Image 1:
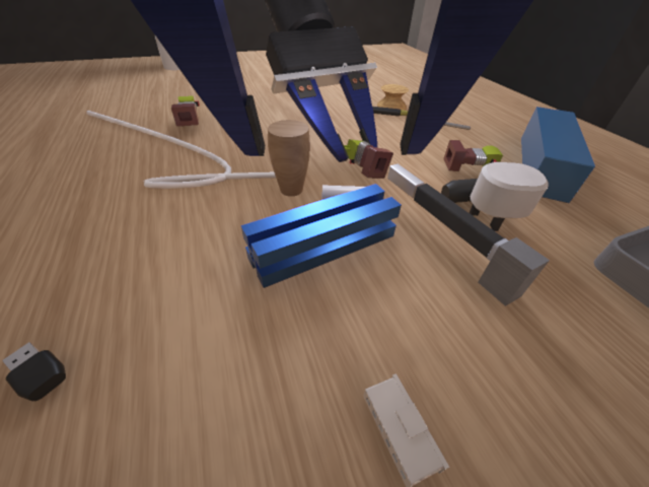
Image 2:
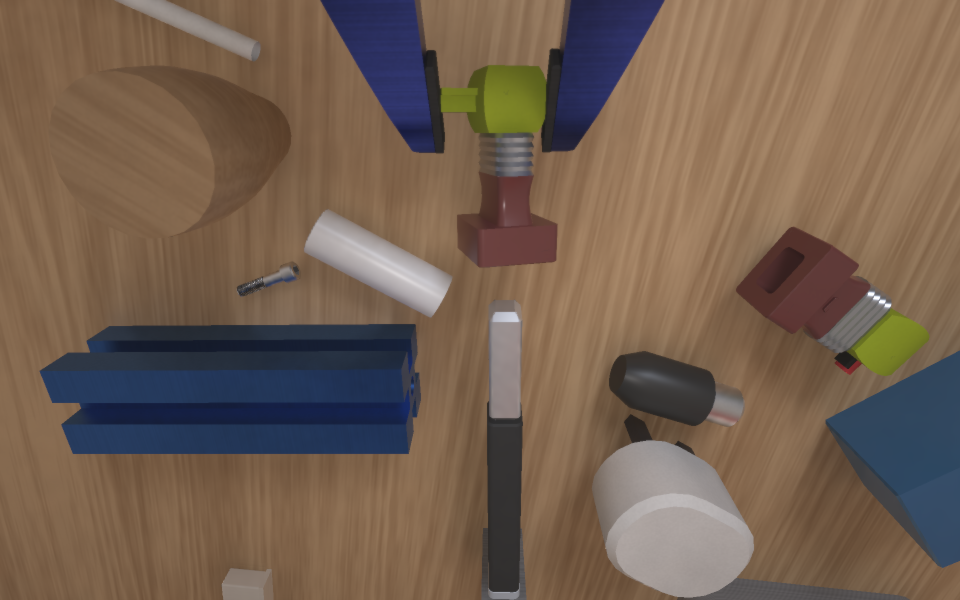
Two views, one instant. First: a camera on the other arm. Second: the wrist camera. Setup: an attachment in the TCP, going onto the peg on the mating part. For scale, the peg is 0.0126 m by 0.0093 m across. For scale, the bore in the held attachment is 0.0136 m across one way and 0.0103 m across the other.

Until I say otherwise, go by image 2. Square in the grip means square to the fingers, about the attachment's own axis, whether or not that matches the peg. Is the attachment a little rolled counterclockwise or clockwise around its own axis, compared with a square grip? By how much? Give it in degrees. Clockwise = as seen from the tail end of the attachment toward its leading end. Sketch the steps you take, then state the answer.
Across its leading end, its midline runs from x=466, y=257 to x=540, y=251
Square in the fingers, that would run from x=465, y=254 to x=543, y=254
So it's rolled about 17° counterclockwise
Final answer: Counterclockwise, 17°
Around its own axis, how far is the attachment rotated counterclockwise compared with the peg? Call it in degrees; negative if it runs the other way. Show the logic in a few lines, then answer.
Across its leading end, its midline runs from x=466, y=257 to x=540, y=251
Matched to the peg, that would run from x=465, y=254 to x=543, y=254
So it's rolled about 17° counterclockwise
Final answer: 17
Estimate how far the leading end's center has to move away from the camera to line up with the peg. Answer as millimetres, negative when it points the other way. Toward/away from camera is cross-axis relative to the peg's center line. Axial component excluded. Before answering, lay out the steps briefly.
Image 2: leading end at x=504, y=254, peg at x=505, y=305
Image 1: leading end at x=380, y=165, peg at x=391, y=170
Let g be the gap along the axis, d the offset away from image 2's camera, and s the offset to the right in image 2
s ≈ -0.3 mm
In image 2 it looks 14.1 mm out along the axis: 0.92 g + 0.4 d = 14.1
In image 1 it looks 2.1 mm across the axis (down is positive): 0.76 d - 0.65 s = 2.1
Solving: g = 14.2 mm, d = 2.5 mm
Final answer: -2.5
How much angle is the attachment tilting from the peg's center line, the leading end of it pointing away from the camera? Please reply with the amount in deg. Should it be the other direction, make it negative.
-5
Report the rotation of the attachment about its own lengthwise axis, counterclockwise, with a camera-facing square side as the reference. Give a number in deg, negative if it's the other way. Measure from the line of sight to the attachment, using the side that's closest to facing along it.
18
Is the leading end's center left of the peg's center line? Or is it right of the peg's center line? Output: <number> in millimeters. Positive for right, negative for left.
-0.3
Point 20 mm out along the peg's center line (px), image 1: x=377, y=159
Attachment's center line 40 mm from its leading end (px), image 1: x=355, y=149
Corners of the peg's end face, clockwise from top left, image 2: x=494, y=299, x=515, y=299, x=516, y=312, x=494, y=312
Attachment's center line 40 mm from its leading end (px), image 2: x=505, y=98
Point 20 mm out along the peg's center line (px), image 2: x=505, y=236
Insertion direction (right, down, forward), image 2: [0.01, 0.92, 0.39]
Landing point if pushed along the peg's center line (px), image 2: x=504, y=302
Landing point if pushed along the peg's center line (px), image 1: x=390, y=173
